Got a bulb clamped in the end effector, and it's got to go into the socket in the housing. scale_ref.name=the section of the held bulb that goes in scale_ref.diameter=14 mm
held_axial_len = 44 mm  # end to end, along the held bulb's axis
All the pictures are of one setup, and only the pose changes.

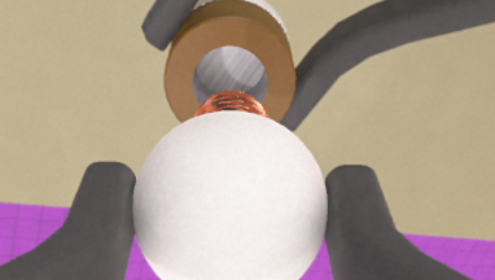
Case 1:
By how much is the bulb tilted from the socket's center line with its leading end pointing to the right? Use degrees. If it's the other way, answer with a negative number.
0
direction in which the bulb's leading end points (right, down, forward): [0.02, -0.51, 0.86]
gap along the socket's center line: 23.1 mm

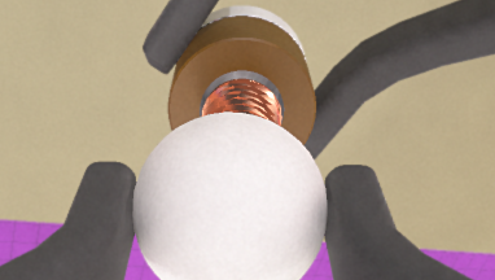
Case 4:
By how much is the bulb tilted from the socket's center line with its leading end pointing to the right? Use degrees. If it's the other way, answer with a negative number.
4
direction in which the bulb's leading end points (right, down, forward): [0.08, -0.59, 0.81]
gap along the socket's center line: 4.7 mm

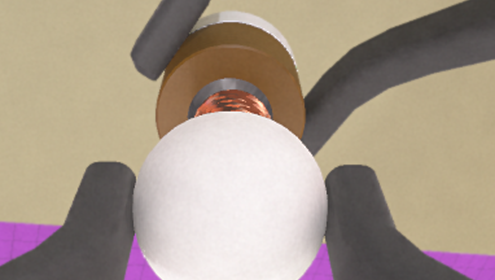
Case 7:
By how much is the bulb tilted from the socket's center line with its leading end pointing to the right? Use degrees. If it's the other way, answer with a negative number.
0
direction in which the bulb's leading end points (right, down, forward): [0.02, -0.52, 0.85]
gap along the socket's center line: 2.5 mm

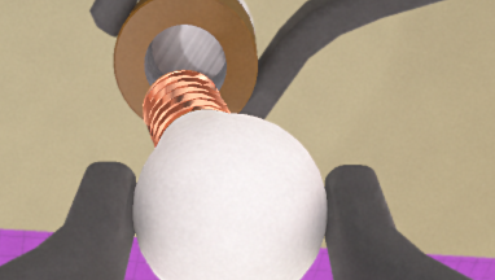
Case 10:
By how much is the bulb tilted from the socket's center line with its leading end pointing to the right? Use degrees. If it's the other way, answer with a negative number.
-19
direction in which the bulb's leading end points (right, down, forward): [-0.27, -0.63, 0.73]
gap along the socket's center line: 13.2 mm
